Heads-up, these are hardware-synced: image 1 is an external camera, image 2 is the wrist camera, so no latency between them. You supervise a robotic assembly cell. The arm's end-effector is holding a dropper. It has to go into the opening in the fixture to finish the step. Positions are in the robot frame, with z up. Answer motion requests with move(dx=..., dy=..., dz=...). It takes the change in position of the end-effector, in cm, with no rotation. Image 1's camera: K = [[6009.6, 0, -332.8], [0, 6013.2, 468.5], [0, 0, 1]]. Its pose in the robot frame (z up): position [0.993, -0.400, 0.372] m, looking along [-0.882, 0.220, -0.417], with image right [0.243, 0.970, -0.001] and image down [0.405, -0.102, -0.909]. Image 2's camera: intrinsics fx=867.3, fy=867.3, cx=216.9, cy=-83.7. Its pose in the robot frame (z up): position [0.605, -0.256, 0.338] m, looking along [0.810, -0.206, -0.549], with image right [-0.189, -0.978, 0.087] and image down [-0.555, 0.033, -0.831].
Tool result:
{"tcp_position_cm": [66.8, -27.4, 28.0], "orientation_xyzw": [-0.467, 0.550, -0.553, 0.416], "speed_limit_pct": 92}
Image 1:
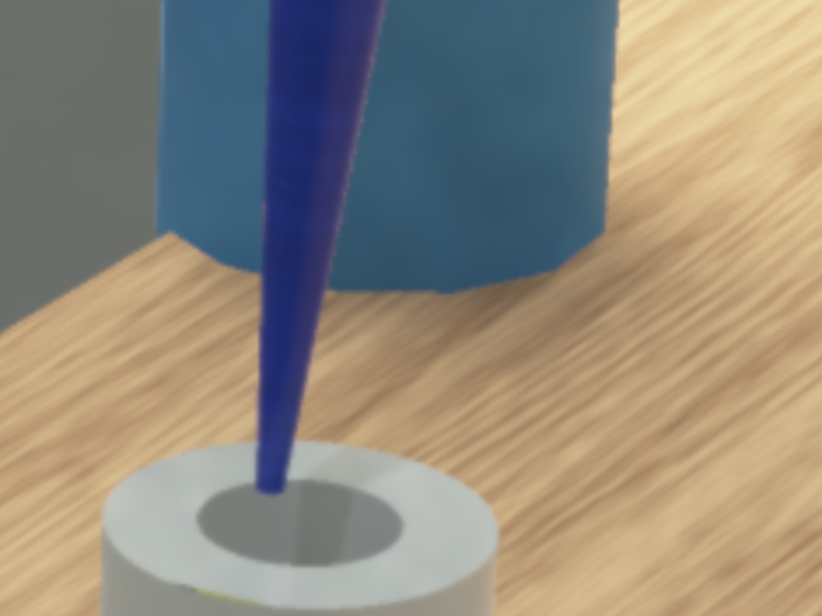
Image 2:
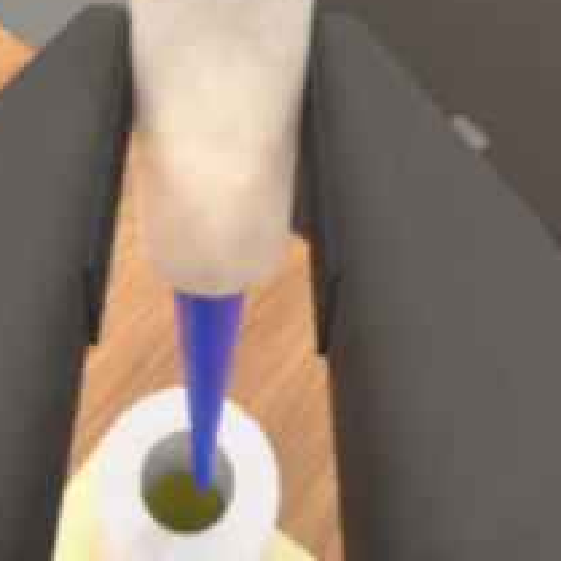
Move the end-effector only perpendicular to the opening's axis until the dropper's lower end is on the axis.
move(dx=0.1, dy=0.2, dz=0.0)
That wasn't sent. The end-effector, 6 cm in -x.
move(dx=-6.0, dy=0.0, dz=0.0)
